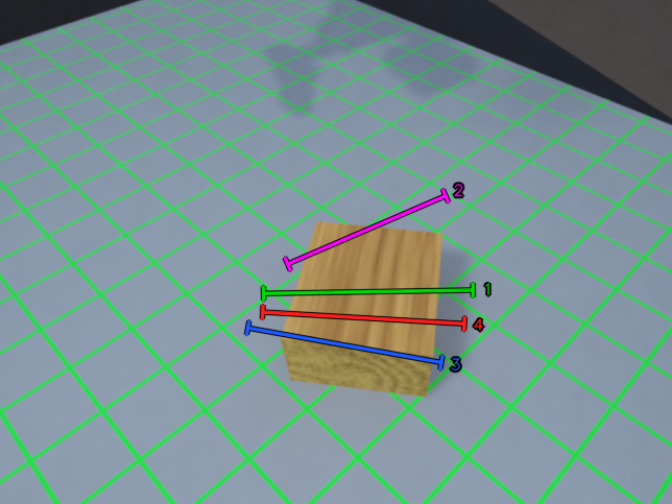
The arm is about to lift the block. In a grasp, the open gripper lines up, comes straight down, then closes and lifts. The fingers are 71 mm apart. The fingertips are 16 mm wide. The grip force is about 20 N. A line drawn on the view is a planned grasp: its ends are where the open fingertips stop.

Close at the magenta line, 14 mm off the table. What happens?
It slips out as the fingers close.
